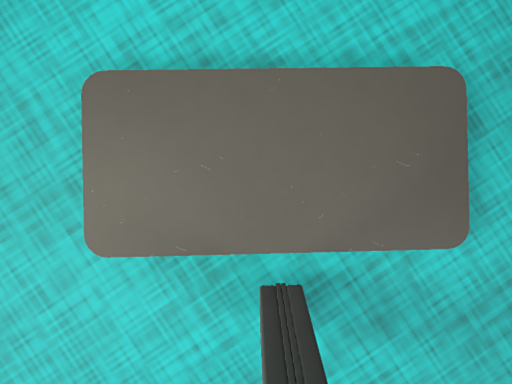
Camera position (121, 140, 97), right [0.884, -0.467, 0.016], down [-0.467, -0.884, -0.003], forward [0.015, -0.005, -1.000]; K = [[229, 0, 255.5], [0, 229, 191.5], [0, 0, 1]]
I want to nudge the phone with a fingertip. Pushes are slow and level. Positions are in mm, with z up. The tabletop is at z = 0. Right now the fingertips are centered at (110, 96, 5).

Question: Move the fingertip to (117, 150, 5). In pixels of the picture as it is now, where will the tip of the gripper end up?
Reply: (232, 174)

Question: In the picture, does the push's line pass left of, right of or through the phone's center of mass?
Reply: Left of it

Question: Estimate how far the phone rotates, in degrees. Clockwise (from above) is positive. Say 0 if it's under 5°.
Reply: 22
